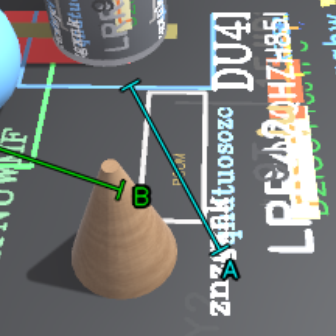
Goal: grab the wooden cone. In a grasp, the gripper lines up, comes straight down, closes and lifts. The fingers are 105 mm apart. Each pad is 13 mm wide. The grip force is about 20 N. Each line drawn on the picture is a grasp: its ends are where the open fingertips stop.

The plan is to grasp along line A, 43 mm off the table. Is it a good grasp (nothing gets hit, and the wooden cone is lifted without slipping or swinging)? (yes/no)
no
